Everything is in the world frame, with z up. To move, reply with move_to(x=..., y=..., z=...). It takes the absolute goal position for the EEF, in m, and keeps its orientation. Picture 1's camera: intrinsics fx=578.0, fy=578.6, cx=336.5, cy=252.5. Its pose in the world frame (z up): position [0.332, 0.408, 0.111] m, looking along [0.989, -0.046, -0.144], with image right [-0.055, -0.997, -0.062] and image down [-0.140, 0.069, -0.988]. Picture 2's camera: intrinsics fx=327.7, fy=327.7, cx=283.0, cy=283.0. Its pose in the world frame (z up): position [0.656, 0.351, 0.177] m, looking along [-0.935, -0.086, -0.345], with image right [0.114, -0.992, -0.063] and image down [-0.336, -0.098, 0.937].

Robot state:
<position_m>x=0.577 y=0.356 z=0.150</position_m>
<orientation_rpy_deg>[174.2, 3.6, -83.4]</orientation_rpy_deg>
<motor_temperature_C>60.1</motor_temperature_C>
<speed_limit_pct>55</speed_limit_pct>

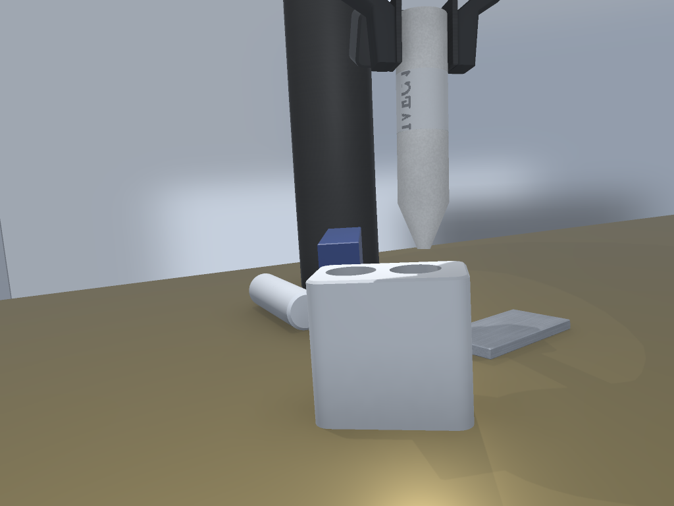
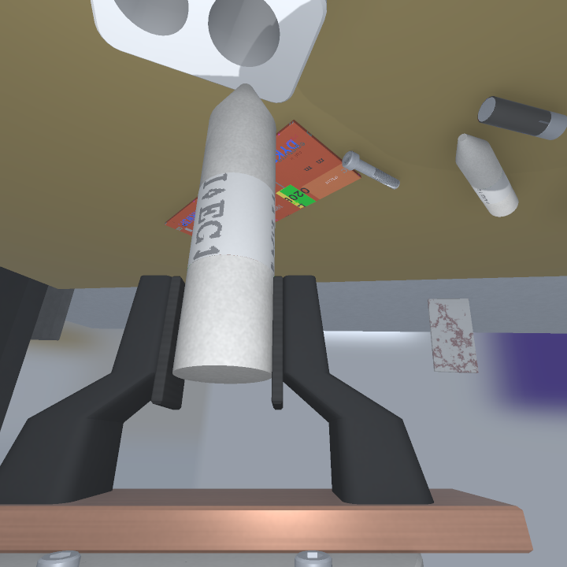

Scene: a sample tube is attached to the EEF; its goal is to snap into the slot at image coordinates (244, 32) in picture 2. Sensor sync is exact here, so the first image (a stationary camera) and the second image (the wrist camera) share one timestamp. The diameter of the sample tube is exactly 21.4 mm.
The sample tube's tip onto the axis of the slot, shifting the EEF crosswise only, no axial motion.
move_to(x=0.589, y=0.358, z=0.150)
